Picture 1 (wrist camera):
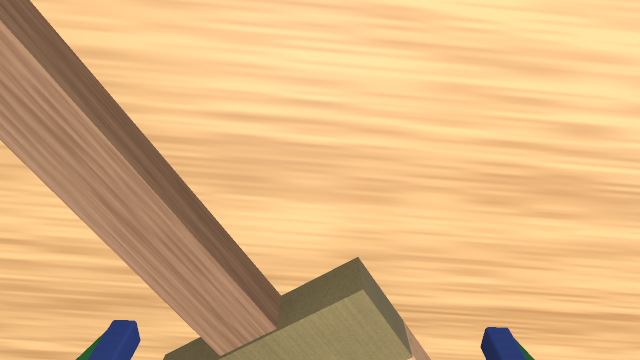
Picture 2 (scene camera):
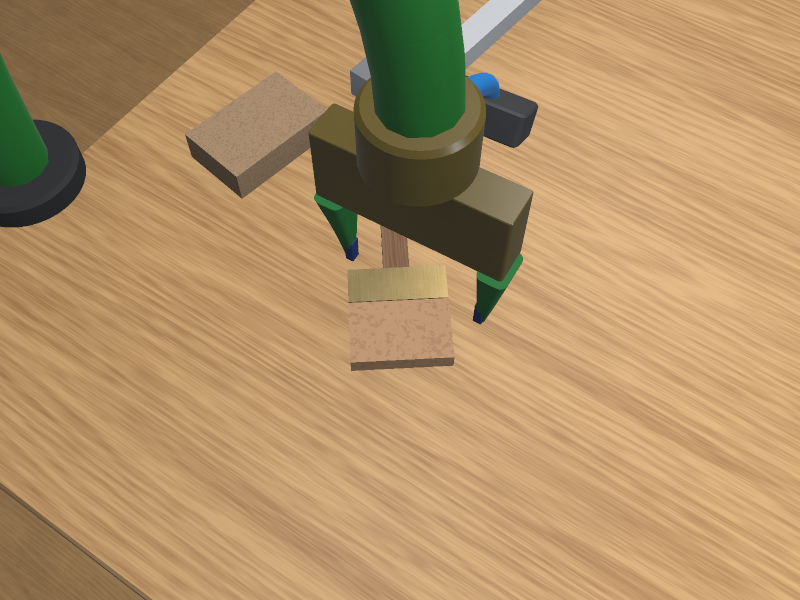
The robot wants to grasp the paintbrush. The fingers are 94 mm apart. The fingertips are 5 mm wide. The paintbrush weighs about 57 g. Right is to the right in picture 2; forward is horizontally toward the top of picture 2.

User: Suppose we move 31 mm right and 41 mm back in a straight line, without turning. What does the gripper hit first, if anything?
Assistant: The paintbrush
